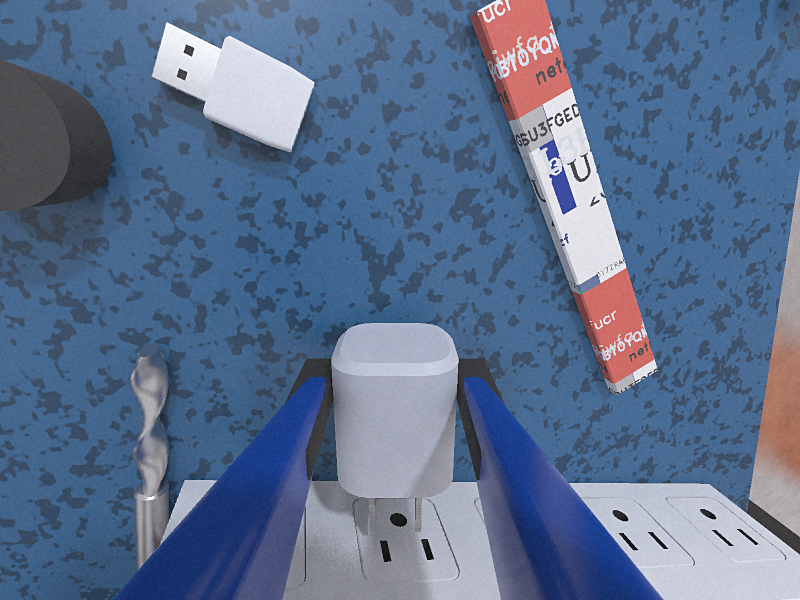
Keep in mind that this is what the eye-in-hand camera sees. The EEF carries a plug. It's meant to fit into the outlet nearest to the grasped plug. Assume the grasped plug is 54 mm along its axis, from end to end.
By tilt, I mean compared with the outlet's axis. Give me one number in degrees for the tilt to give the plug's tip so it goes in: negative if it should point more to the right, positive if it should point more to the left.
+10°
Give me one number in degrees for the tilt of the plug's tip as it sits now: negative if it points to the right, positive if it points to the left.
-10°
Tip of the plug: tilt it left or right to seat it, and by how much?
Left by 10°
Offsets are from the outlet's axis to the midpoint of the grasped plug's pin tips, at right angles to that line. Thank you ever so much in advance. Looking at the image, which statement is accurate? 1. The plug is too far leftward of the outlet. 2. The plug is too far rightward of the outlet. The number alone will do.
1
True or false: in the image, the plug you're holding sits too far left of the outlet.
True
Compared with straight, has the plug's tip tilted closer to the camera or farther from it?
Farther from the camera.
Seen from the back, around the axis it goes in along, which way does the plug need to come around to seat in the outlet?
Counterclockwise
